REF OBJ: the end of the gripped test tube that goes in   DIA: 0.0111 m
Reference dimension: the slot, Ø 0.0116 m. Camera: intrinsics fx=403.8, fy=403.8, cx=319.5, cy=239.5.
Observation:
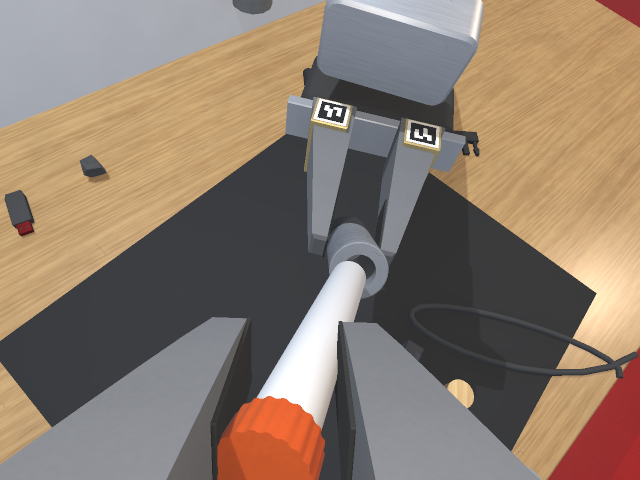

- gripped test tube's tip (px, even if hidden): (349, 276)
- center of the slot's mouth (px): (358, 271)
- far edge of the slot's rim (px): (363, 286)
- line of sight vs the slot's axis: 17.3 degrees
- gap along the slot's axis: 5 mm
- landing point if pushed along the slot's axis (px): (347, 272)
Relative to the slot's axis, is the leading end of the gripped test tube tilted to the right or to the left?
right
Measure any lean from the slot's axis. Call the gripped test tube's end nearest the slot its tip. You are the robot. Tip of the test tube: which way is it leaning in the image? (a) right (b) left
a
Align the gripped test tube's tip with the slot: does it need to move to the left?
no
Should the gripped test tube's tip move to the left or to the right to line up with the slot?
right
